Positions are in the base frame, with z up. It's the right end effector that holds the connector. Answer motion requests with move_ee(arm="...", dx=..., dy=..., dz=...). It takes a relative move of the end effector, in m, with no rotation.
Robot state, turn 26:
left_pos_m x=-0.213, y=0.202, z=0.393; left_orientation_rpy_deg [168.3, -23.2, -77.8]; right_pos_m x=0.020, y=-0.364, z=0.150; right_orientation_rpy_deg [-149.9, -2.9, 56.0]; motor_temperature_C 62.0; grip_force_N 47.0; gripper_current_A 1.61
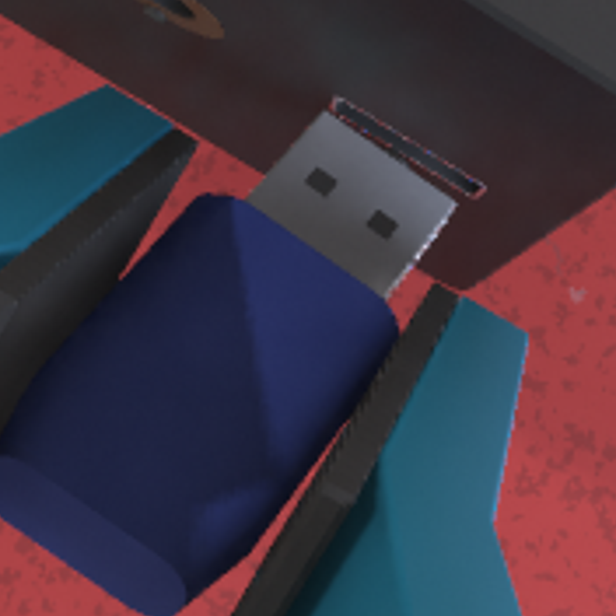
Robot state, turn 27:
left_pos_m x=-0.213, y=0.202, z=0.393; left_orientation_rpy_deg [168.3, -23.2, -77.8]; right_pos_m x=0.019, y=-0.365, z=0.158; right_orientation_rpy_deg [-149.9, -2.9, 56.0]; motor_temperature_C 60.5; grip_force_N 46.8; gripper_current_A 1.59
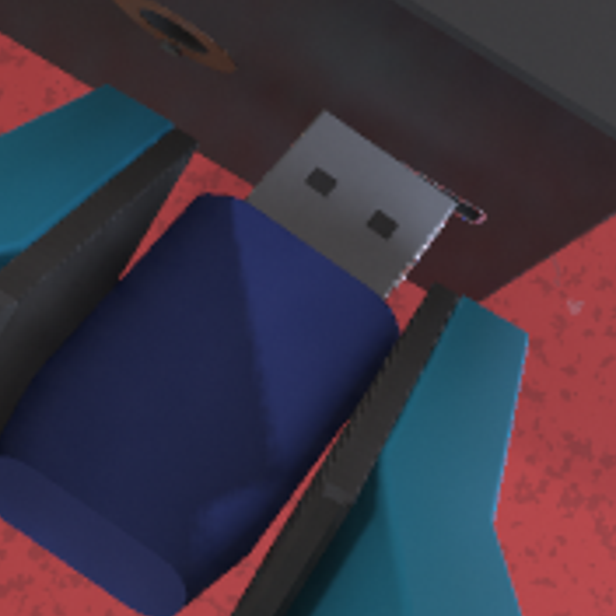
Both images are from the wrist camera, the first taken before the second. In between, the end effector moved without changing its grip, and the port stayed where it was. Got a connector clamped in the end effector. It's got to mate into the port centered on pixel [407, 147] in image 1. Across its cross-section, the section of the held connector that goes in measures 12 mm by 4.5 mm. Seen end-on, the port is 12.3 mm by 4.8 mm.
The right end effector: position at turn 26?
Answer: x=0.020, y=-0.364, z=0.150
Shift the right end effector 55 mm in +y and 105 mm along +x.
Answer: move_ee(arm="right", dx=0.105, dy=0.055, dz=0.000)
